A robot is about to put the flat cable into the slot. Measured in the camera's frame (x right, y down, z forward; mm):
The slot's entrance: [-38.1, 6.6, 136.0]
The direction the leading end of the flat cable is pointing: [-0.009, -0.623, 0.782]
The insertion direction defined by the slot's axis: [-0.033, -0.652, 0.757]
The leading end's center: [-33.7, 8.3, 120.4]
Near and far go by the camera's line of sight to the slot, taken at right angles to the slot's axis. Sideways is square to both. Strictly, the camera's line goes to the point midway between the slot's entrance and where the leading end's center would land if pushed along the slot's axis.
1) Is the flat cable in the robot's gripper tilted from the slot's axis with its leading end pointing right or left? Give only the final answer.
Right
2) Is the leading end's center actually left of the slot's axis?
No
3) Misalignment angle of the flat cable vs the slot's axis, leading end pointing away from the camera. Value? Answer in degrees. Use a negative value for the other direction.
2
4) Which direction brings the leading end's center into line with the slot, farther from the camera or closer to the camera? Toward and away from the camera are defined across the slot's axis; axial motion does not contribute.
Farther
